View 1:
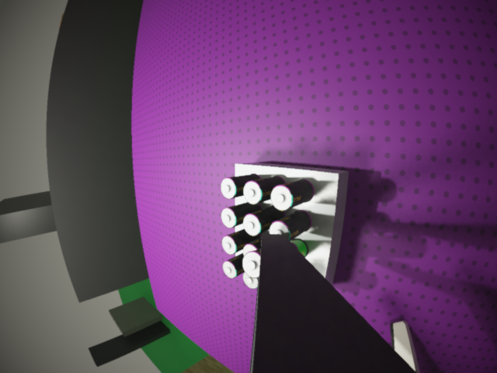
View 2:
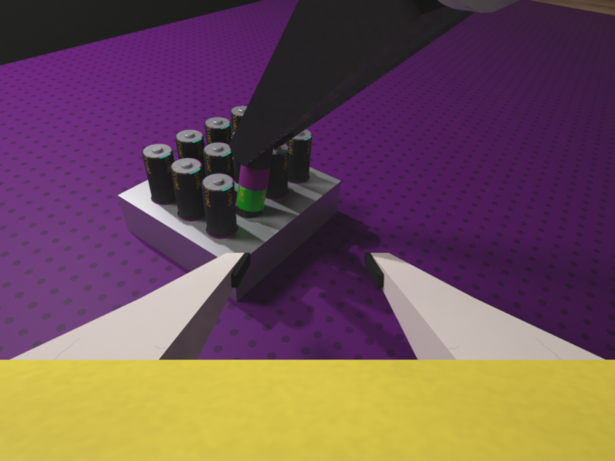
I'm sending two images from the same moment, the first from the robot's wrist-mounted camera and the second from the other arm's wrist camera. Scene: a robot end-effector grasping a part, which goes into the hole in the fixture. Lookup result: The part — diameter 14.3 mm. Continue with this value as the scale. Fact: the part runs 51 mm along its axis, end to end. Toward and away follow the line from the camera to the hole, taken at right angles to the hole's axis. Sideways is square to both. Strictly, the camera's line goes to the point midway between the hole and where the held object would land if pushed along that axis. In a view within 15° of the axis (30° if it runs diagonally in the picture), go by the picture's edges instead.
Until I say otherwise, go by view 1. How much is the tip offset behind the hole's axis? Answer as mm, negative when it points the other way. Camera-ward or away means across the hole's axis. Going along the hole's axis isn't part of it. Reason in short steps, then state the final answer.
View 1: tip at (297, 249), hole at (298, 248)
View 2: tip at (250, 205), hole at (249, 209)
Let g be the gap along the axis, d the offset away from view 1's camera, and s the offset downward in view 1
s ≈ 0.1 mm
In view 1 it looks 1.3 mm out along the axis: 0.58 g + 0.81 d = 1.3
In view 2 it looks 1.9 mm out along the axis: 0.79 g - 0.05 d - 0.61 s = 1.9
Solving: g = 2.5 mm, d = -0.2 mm
Final answer: -0.2
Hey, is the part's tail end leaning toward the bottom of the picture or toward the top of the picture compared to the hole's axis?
up
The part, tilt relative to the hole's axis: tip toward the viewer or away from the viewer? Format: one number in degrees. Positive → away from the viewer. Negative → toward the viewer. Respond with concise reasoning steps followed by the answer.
Tip at (297, 249)
50 mm back along its center line: (252, 265)
If it were straight, that would be at (250, 282)
The difference has a component of 10.4 px toward the viewer
At about 1.29 px/mm, that's 10.4 / 1.29 = 8.1 mm
Its tail end leans asin(8.1 / 50) = 9° that way, so its tip points away from the viewer
Final answer: 9
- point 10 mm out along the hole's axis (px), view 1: (291, 253)
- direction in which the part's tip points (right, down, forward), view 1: [0.62, 0.06, 0.78]
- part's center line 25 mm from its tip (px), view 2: (256, 160)
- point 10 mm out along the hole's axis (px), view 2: (249, 193)
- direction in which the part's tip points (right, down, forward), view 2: [-0.19, 0.84, 0.51]
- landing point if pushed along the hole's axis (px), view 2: (250, 209)
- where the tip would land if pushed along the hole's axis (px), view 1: (299, 248)
